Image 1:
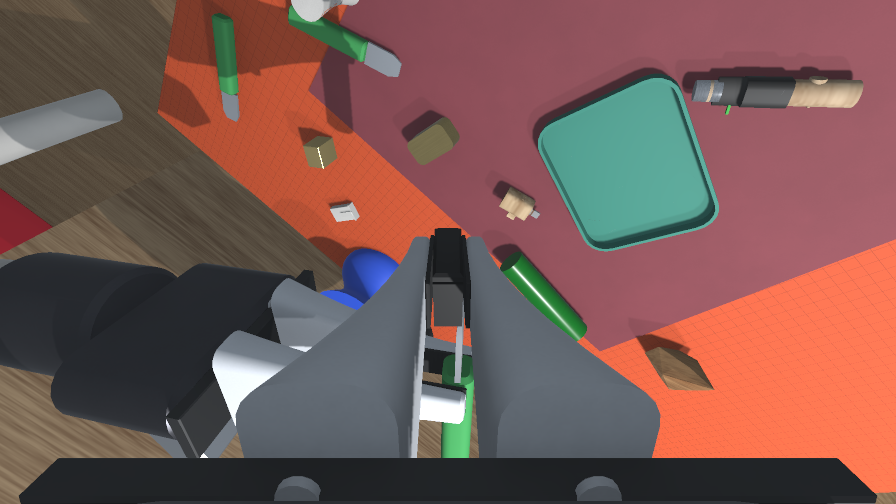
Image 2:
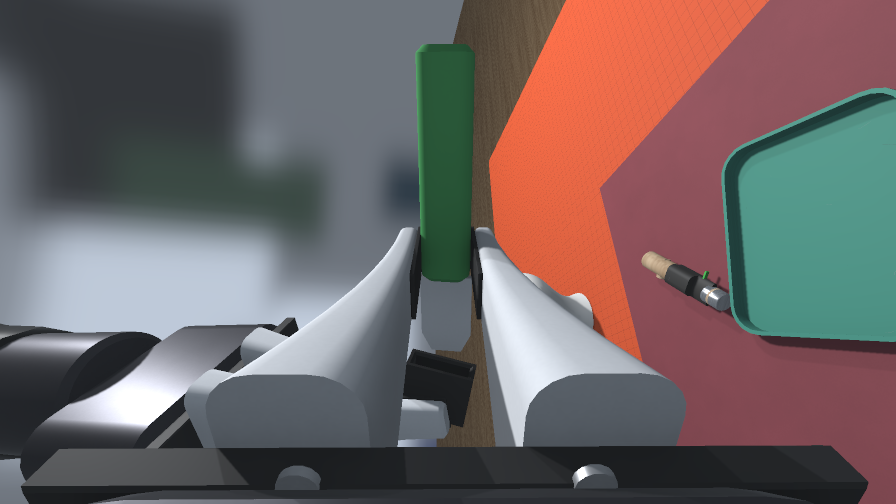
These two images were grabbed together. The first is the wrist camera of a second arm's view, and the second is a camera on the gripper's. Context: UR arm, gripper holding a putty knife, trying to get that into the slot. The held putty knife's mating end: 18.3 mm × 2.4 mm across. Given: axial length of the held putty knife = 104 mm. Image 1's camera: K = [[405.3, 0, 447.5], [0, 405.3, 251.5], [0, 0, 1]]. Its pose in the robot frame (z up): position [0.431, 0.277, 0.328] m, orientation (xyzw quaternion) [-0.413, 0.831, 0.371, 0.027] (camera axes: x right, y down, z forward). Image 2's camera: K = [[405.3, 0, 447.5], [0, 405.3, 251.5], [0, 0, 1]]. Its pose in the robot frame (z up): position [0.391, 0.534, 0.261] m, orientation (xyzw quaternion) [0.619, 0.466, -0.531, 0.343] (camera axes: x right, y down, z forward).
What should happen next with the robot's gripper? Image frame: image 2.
Tilt the putty knife's back end 8° right, pivoting on its leading end. Twist it 5° clockwise, as seen from its back end. Move the putty knife 5 mm towards the camera. Then slide it straight in.

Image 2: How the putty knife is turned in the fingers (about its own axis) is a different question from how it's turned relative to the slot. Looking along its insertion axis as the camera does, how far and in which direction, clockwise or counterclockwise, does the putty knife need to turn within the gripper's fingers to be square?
It needs to turn 7° counterclockwise in the fingers.

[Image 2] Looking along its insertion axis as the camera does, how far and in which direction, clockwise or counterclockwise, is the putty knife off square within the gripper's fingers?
It's 7° clockwise off square in the fingers.
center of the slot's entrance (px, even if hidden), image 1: [448, 299]
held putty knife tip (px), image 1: [461, 305]
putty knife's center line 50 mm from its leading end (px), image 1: [457, 395]
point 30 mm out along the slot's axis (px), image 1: [448, 349]
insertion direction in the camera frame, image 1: [0.00, -0.77, -0.63]
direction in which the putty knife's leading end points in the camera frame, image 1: [0.02, -0.86, -0.51]
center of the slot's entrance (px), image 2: [441, 364]
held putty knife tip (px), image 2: [446, 349]
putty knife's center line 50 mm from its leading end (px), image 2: [446, 227]
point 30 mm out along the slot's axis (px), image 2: [454, 295]
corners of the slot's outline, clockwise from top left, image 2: [416, 353], [470, 366], [468, 376], [412, 361]
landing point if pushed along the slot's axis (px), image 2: [445, 356]
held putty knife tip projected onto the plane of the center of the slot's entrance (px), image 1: [461, 299]
